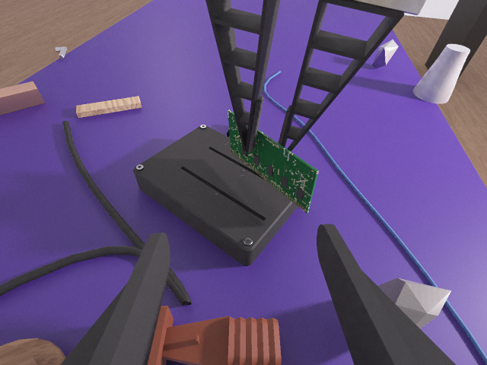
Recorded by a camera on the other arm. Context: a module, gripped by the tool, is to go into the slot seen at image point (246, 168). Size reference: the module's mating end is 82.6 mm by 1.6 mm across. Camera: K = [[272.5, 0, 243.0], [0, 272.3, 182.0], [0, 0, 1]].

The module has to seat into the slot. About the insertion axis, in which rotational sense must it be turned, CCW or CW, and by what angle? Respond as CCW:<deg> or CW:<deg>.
CCW:13
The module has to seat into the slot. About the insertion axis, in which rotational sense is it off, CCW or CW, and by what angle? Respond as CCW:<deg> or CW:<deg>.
CW:13
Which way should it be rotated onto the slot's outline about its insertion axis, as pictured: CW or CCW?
CCW
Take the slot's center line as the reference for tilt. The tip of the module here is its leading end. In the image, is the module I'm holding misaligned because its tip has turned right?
Yes
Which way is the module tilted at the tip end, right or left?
Right
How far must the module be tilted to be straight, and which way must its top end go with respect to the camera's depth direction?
2 degrees, top end away from the camera
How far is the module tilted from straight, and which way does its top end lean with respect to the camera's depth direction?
2 degrees, top end toward the camera
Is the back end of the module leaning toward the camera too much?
Yes
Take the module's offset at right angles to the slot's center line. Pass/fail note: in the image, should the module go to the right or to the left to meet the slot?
To the left
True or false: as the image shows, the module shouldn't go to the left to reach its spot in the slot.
False
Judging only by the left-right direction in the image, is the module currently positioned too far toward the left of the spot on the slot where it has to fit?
No
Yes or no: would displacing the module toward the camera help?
No
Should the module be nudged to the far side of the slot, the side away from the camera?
Yes
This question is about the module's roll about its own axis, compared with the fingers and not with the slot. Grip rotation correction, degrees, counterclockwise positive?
+29°
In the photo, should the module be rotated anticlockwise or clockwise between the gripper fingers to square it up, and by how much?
It should be rotated 29° anticlockwise between the fingers.
